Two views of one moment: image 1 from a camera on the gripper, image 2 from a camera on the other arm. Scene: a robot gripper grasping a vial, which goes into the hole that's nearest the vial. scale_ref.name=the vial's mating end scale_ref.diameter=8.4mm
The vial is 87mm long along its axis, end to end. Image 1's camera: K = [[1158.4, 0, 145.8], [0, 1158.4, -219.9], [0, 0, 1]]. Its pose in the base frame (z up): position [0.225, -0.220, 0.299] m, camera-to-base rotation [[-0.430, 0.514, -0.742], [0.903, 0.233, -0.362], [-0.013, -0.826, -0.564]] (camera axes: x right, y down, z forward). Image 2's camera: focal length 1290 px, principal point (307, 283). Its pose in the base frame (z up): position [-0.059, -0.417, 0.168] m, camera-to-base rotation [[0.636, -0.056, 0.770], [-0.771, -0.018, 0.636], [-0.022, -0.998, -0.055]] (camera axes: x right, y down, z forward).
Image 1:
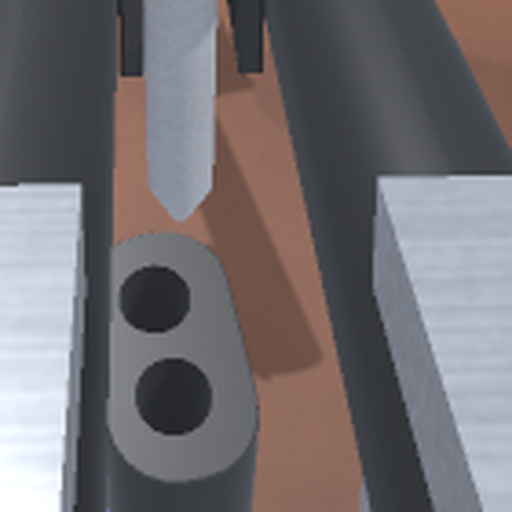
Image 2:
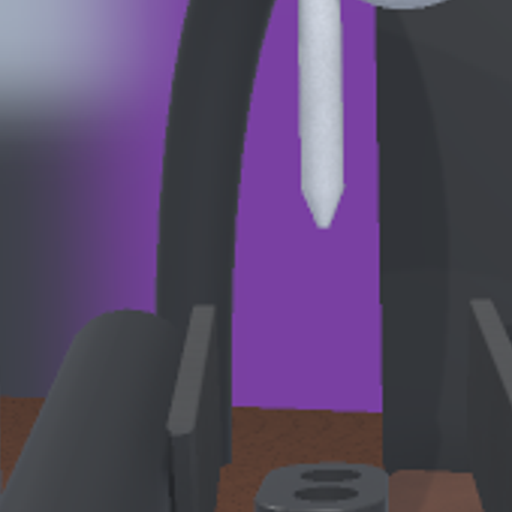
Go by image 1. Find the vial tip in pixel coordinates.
(180, 214)
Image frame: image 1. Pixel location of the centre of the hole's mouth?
(173, 395)
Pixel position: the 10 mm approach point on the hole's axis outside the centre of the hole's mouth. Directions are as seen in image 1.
(173, 361)
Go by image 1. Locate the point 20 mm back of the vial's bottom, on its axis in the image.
(180, 114)
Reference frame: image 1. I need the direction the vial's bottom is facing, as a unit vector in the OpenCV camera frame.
[0.02, 0.83, 0.56]
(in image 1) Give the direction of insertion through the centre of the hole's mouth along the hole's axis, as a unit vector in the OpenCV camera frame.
[0.01, 0.83, 0.56]
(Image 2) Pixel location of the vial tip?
(323, 227)
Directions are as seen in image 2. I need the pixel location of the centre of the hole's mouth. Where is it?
(330, 475)
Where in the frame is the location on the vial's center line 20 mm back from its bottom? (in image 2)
(321, 125)
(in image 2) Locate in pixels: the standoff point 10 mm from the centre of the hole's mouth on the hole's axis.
(329, 425)
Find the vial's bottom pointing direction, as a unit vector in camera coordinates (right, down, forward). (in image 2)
[0.02, 1.00, 0.06]
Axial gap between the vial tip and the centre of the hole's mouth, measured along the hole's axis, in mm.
49 mm
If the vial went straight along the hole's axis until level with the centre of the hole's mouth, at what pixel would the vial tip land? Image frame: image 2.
(328, 473)
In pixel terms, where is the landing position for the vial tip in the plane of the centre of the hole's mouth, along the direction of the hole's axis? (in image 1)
(178, 406)
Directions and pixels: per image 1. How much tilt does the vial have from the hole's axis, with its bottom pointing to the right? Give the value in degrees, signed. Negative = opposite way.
0
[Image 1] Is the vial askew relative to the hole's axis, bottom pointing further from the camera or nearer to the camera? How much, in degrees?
0°
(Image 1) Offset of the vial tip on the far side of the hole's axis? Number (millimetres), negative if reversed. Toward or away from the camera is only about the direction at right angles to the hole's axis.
-2
